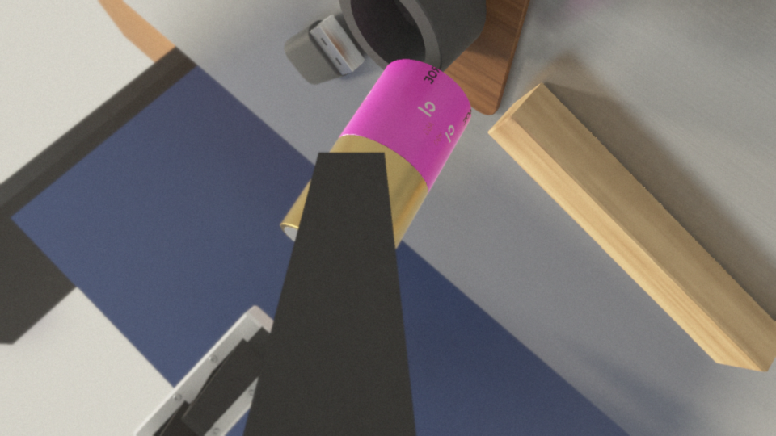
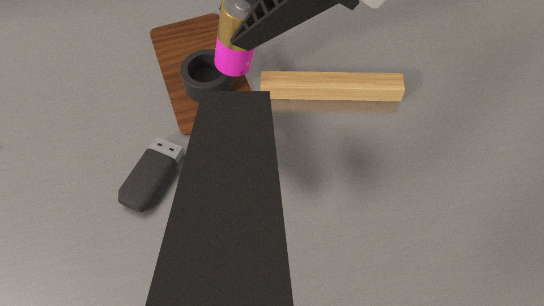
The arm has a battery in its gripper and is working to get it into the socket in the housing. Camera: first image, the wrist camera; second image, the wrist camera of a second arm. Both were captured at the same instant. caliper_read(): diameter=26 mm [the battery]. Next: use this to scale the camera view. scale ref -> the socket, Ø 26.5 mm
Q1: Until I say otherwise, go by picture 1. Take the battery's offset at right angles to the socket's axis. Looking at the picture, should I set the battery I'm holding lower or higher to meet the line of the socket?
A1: higher
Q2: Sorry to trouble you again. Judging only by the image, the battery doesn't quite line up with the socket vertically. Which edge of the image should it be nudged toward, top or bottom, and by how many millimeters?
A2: Top, 19.6 mm
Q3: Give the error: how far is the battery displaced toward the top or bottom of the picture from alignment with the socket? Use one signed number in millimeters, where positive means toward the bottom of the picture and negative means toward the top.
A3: +19.6 mm
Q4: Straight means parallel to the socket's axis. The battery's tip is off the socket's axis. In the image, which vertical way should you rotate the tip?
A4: Down
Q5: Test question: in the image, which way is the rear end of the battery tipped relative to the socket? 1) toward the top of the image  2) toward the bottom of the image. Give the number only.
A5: 2
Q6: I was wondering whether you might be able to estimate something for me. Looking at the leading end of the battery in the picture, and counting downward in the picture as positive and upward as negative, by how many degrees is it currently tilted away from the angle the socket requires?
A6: -11°
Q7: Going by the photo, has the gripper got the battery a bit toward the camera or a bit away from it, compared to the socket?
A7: A bit toward the camera, 2.9 mm.
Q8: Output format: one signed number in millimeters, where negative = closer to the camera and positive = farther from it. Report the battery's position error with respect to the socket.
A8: -2.9
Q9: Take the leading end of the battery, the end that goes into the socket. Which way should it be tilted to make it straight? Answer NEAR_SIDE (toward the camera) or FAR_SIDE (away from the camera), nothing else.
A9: NEAR_SIDE
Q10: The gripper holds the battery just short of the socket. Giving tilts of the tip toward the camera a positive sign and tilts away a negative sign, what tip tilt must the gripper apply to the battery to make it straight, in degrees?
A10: +5°
